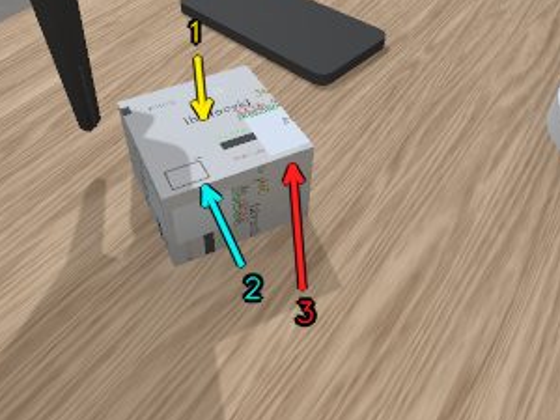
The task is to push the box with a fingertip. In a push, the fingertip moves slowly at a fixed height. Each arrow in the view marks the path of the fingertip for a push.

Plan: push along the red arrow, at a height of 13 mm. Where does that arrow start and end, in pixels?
From (302, 287) to (292, 166)

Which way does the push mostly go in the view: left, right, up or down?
up

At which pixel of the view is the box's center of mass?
(212, 159)

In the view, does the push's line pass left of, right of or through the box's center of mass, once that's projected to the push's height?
Right of it

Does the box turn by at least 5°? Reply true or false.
true
